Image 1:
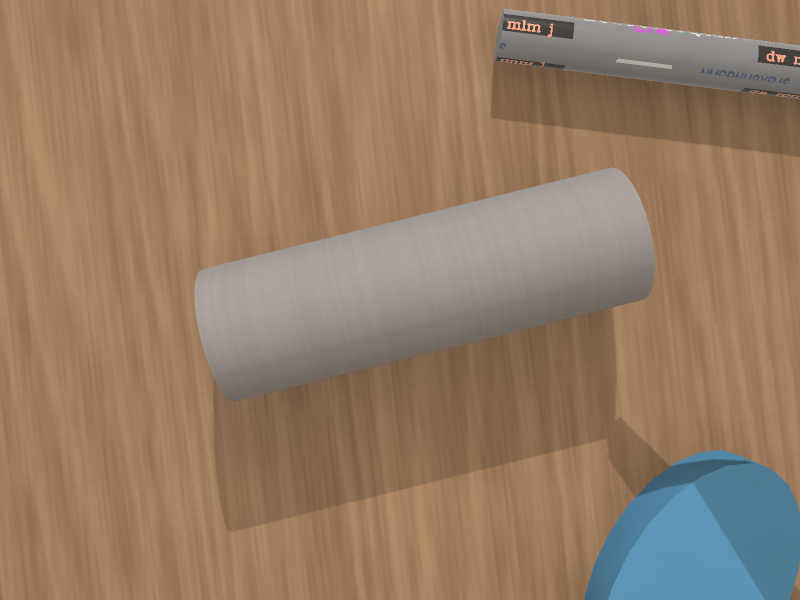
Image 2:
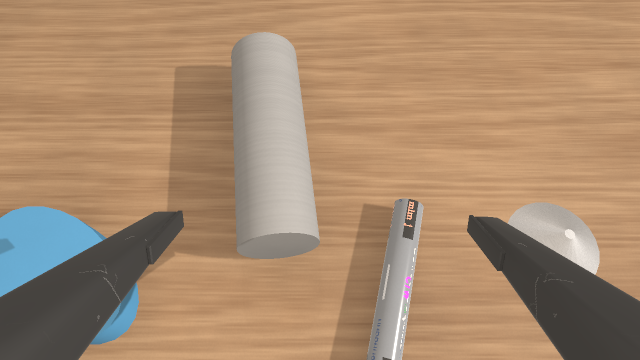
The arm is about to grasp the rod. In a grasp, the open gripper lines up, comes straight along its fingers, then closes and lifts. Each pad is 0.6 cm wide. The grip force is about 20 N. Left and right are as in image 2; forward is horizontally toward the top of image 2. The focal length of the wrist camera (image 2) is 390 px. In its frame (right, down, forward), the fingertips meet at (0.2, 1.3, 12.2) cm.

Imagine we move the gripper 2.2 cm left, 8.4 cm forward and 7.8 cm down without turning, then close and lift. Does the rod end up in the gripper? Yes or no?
Yes

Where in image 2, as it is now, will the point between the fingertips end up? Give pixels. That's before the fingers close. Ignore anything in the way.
(286, 133)

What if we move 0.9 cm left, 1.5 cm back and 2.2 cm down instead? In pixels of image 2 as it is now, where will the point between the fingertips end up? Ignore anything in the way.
(300, 283)

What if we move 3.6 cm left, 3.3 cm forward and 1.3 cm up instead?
(213, 110)

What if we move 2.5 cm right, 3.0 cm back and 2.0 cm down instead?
(401, 328)

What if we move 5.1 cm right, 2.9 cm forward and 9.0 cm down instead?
(415, 228)

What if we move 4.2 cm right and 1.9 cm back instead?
(469, 283)

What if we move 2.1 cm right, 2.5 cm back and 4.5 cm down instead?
(379, 320)

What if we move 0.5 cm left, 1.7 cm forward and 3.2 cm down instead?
(311, 209)
